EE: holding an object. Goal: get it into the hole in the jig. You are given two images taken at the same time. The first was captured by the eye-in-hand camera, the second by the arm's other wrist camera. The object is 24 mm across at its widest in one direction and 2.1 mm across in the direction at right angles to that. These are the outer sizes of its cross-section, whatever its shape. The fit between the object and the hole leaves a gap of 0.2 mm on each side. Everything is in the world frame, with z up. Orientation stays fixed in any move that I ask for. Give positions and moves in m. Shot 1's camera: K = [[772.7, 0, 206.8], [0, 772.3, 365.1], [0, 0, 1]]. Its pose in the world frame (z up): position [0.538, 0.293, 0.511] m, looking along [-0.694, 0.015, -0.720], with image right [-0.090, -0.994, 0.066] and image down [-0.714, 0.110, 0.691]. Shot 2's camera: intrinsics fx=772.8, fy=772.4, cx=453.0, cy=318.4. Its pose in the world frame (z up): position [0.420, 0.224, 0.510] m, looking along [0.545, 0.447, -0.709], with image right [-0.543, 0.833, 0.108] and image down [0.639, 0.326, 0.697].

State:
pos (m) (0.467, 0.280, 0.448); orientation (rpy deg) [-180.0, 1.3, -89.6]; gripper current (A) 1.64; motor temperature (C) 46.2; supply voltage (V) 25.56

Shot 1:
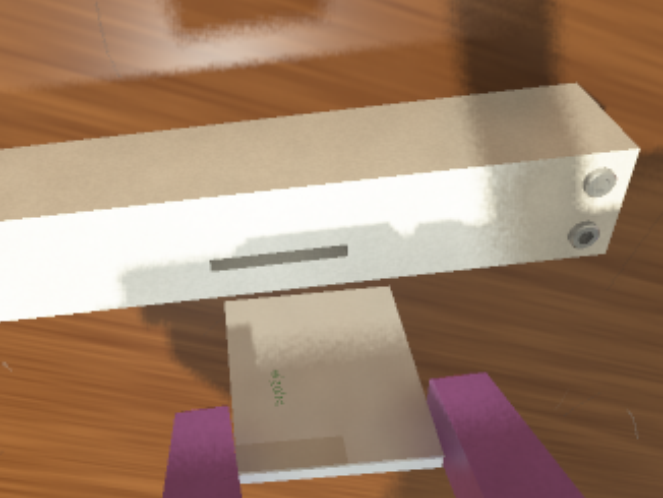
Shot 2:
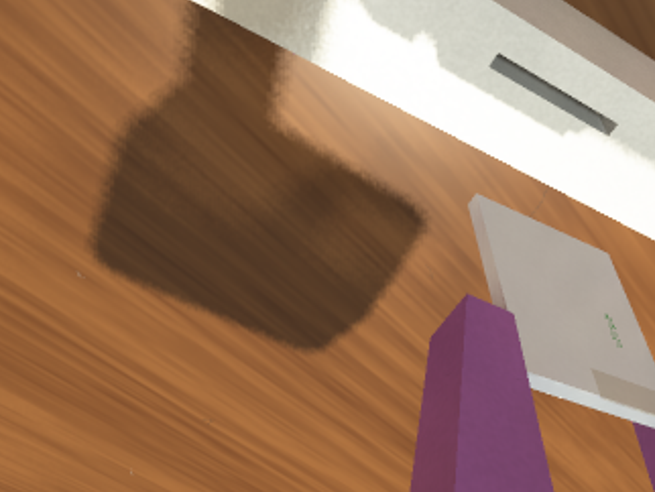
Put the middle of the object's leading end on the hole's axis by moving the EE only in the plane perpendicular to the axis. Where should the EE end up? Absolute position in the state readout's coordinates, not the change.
(0.457, 0.281, 0.448)
